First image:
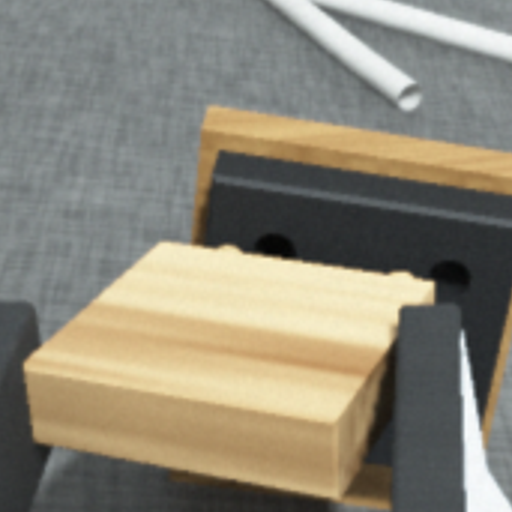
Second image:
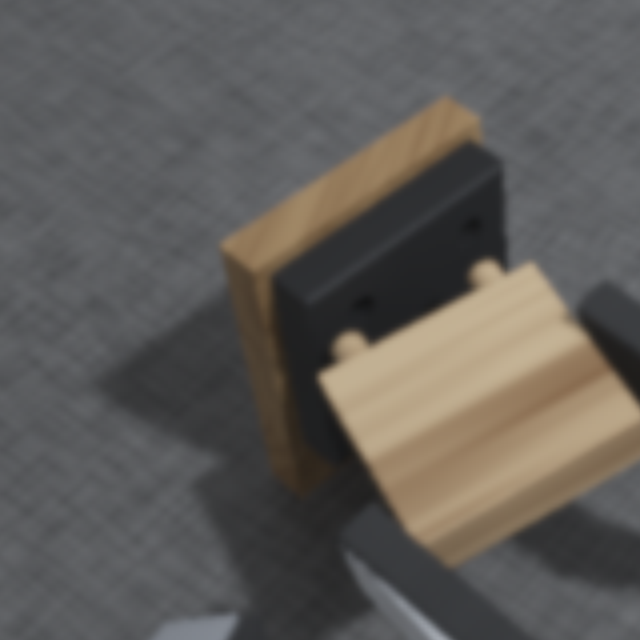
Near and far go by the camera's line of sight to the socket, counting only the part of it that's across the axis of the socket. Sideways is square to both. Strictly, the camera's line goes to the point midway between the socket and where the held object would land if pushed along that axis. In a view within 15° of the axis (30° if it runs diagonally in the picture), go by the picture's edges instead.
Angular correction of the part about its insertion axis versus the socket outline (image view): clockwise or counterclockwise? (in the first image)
clockwise
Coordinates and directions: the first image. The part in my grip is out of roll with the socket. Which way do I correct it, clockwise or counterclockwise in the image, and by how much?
Clockwise, by 9°.
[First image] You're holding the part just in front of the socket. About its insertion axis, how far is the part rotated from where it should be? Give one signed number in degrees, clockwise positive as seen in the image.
-9°
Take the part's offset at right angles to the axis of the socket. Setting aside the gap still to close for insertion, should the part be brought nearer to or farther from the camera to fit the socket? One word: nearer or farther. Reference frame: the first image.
farther
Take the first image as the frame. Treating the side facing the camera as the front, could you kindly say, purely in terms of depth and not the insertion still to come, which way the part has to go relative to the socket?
Toward the back
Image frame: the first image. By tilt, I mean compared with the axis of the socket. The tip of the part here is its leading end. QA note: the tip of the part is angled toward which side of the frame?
Right
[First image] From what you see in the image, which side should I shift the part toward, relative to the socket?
The right
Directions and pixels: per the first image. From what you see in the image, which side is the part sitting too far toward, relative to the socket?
The left
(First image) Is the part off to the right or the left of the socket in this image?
The left
